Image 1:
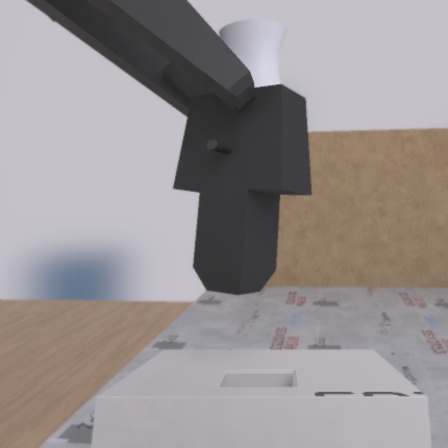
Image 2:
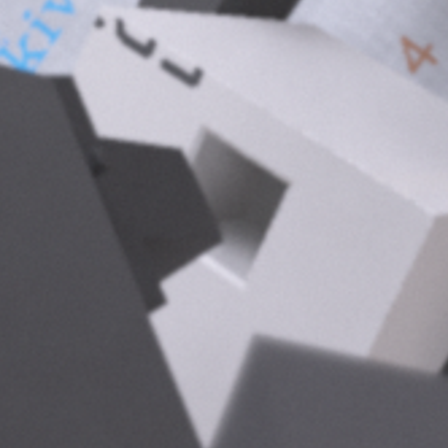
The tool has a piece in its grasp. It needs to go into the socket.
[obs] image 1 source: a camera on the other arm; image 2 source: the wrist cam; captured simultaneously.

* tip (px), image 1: [233, 291]
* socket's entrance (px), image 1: [257, 377]
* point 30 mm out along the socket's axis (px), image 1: [260, 188]
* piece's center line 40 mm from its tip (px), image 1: [250, 59]
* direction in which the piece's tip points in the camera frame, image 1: [-0.05, 0.98, -0.20]
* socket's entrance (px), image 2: [222, 206]
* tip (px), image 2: [184, 222]
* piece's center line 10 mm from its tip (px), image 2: [120, 217]
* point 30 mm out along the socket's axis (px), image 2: [32, 222]
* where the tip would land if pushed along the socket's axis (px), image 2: [257, 215]
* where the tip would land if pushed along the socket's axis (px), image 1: [231, 379]
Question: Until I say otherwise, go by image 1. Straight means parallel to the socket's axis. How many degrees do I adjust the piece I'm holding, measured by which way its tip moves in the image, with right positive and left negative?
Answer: 3°
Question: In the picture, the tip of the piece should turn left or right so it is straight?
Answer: right
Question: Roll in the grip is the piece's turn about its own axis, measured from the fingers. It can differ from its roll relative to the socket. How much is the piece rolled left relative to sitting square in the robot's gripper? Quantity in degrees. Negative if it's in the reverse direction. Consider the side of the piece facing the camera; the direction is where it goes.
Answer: 30
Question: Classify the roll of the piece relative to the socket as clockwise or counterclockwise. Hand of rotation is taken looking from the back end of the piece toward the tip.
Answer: clockwise
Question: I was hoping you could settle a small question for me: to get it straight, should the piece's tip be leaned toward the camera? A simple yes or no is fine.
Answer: Yes
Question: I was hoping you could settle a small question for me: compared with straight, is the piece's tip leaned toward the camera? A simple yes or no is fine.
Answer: No
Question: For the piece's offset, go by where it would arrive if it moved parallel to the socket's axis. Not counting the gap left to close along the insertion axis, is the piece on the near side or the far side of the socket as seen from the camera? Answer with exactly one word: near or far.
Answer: near
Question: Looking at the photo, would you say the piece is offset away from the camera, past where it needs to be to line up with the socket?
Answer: No
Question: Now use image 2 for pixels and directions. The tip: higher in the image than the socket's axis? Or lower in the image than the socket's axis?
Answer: lower
